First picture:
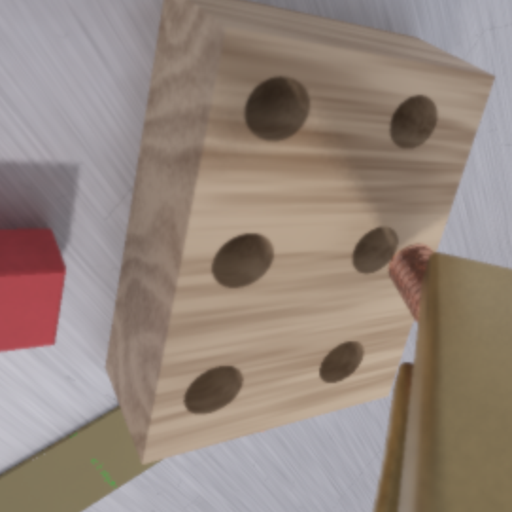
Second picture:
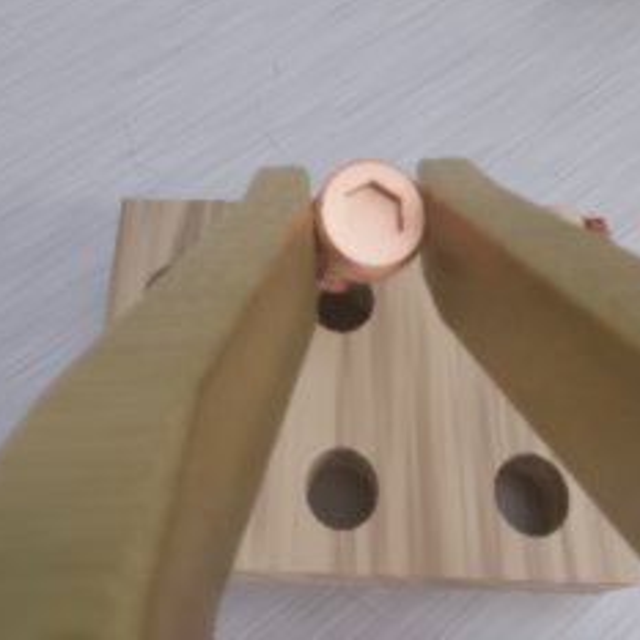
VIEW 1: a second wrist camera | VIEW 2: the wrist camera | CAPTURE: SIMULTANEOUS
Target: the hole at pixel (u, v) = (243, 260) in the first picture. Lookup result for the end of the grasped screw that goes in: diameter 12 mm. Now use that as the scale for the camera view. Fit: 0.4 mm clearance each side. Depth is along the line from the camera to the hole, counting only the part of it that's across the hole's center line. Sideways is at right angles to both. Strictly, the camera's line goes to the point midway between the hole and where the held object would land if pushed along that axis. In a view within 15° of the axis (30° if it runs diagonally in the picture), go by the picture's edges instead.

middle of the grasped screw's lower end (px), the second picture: (336, 261)
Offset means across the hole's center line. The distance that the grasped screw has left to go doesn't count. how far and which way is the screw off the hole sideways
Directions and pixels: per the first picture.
25.6 mm right
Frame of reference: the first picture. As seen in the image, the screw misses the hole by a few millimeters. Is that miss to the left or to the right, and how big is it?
To the right, 25.6 mm
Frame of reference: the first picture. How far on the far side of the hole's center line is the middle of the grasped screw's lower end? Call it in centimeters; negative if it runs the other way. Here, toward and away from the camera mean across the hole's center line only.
2.71
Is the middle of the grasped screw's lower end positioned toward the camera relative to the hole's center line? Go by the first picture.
no
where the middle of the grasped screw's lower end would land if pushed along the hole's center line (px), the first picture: (392, 245)
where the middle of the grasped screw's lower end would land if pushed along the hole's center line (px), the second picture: (336, 275)
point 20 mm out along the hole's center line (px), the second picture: (343, 468)
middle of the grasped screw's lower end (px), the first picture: (410, 261)
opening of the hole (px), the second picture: (341, 488)
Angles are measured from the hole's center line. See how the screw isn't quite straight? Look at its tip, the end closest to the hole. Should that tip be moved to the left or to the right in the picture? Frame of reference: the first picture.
Left
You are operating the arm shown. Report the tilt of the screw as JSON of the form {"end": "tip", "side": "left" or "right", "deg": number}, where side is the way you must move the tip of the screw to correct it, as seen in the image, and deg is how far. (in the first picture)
{"end": "tip", "side": "left", "deg": 12}
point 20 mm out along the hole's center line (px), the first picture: (286, 317)
